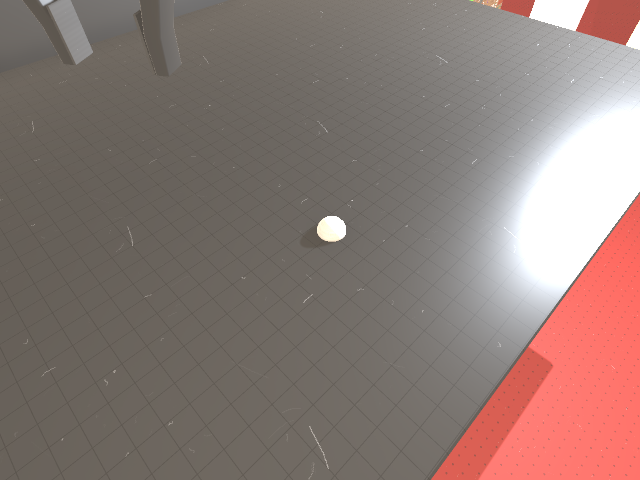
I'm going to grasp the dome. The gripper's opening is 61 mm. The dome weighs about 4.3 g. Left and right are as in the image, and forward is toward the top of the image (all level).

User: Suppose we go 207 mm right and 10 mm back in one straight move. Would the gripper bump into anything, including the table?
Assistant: No
